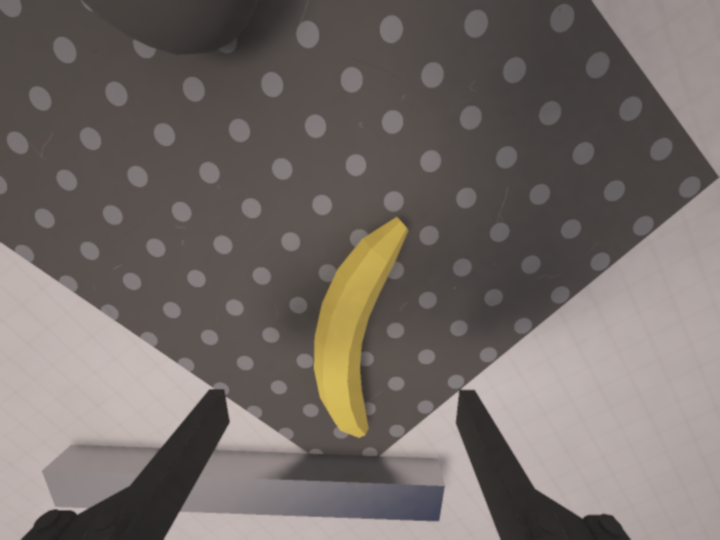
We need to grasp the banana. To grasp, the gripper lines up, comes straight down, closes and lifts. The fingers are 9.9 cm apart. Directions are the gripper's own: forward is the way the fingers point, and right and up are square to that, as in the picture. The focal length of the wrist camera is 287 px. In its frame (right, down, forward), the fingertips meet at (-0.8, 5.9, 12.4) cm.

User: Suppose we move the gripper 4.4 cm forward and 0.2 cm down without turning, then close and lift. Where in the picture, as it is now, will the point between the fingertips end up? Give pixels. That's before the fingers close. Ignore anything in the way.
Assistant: (346, 353)

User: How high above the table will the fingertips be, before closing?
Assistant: 0.8 cm

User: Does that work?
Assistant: Yes.
